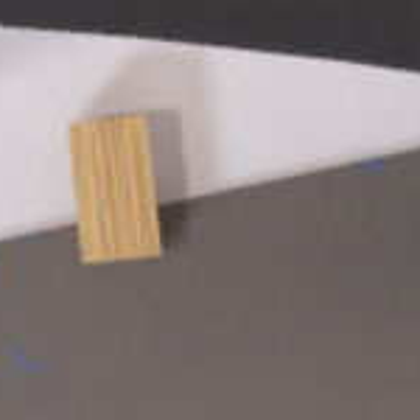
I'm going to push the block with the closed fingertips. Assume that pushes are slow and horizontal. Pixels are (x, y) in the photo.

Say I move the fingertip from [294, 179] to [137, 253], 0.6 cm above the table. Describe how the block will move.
It slides, and turns clockwise by about 30° (seen from above).
